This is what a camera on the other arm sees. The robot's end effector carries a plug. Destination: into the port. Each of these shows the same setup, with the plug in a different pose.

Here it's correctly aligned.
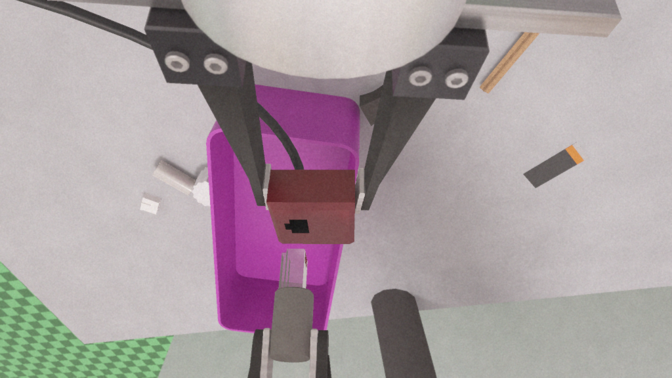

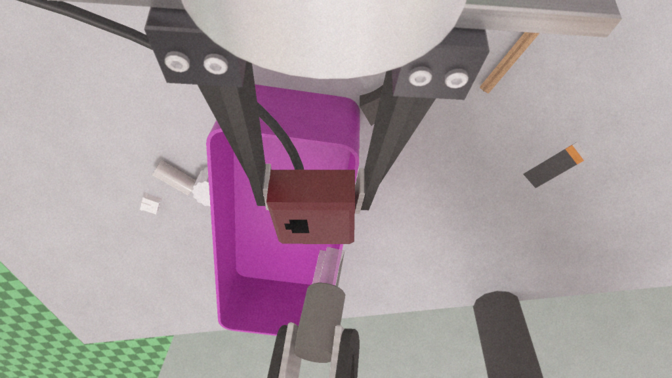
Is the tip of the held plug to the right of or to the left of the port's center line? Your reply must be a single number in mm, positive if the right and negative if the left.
14
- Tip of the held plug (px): (333, 255)
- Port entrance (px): (299, 226)

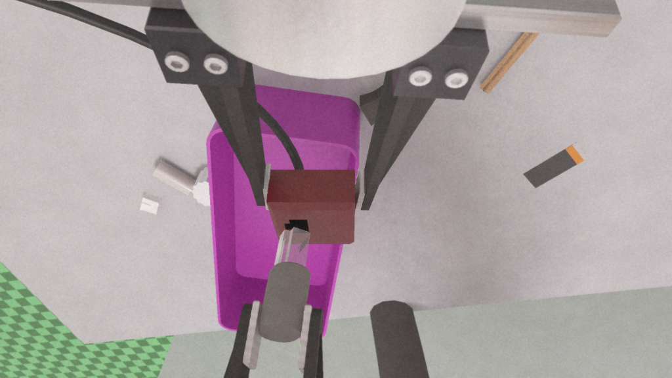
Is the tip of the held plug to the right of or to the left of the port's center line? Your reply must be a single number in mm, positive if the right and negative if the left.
-1
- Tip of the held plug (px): (296, 236)
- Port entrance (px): (299, 226)
